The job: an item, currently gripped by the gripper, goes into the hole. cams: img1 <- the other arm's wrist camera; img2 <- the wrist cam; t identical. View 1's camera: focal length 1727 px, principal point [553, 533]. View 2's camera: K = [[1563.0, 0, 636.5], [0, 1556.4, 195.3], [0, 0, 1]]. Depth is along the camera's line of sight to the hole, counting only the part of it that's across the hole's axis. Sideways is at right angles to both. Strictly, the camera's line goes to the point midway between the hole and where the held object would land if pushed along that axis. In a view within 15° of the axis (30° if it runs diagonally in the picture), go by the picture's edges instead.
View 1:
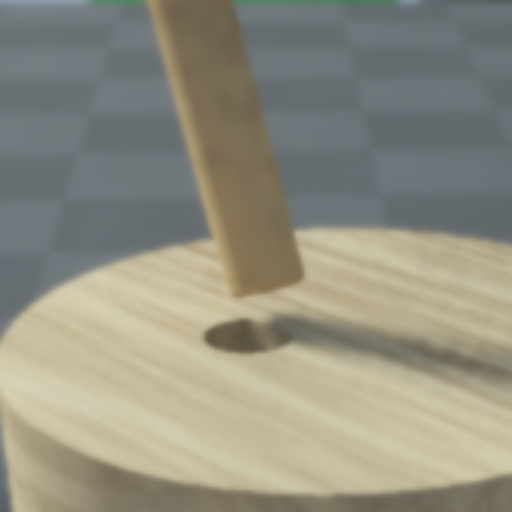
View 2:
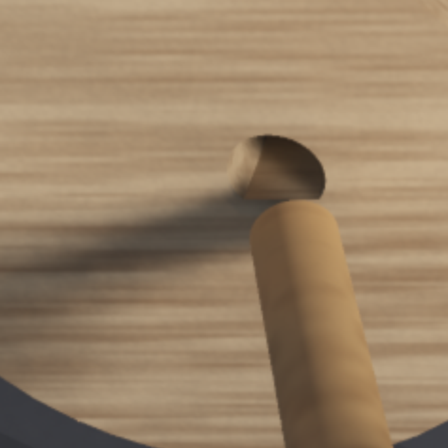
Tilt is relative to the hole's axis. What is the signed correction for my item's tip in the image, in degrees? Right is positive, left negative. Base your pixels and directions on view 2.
17°
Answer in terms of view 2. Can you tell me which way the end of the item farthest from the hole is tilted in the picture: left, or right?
Right
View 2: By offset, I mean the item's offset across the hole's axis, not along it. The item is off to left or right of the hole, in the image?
Right
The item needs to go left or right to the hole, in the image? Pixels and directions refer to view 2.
Left
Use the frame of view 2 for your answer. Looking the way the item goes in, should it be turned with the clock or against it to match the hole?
Against it
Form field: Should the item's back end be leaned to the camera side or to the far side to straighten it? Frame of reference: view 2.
The back end should be leaned 8° to the far side.
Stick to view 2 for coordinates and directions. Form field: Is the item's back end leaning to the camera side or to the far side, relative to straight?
The back end leans 8° to the camera side.
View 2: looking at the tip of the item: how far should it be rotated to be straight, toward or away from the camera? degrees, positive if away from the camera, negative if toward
-8°
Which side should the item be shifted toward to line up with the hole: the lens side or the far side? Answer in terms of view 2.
the lens side
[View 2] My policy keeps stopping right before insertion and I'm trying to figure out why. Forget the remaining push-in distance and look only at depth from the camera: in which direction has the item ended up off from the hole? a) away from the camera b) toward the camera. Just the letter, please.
a
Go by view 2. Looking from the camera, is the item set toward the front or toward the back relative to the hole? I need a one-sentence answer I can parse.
It is set toward the back.
